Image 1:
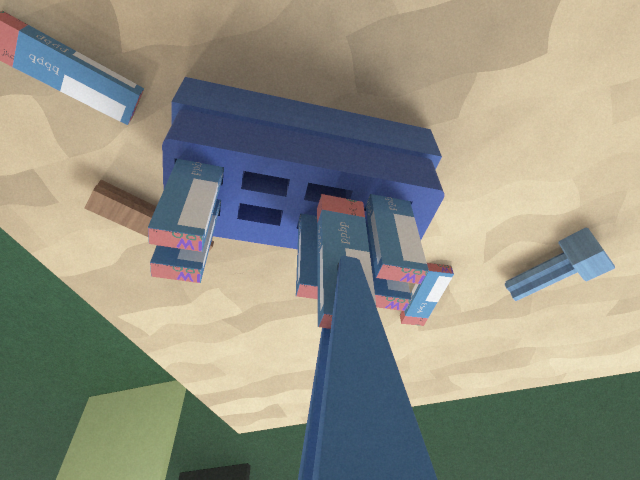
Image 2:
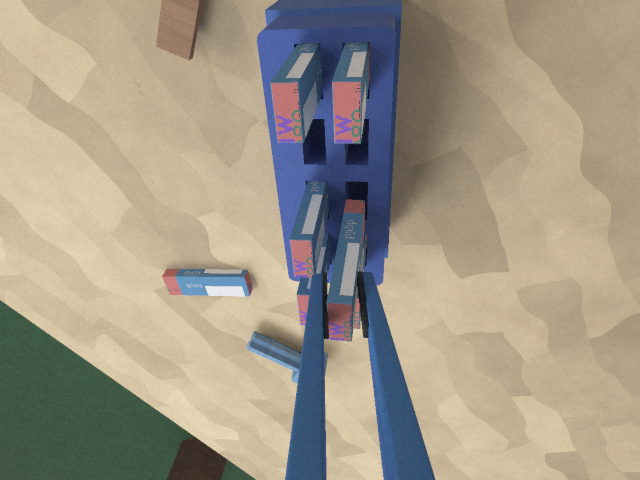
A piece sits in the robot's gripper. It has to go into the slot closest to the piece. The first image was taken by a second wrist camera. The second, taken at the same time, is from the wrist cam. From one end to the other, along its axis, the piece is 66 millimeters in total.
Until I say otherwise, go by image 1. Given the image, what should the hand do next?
Move the piece 5.2 mm to the left and 1.8 mm toward the viewer. Then slide it straight in.
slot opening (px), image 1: (328, 195)
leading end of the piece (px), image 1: (339, 204)
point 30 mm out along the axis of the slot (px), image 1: (330, 239)
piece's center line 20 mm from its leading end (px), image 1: (341, 234)
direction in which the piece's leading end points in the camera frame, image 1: [-0.01, -0.70, 0.71]
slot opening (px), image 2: (356, 201)
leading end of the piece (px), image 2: (355, 217)
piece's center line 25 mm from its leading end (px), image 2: (350, 250)
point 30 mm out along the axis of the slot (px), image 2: (352, 239)
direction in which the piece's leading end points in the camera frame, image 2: [0.15, -0.61, 0.78]
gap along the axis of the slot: 5.3 mm
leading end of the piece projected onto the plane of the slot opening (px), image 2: (356, 211)
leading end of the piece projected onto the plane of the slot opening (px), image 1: (339, 197)

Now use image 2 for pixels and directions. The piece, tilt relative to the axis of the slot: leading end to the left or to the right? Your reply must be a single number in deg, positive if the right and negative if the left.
1

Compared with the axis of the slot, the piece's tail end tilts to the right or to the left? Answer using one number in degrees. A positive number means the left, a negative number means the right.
1
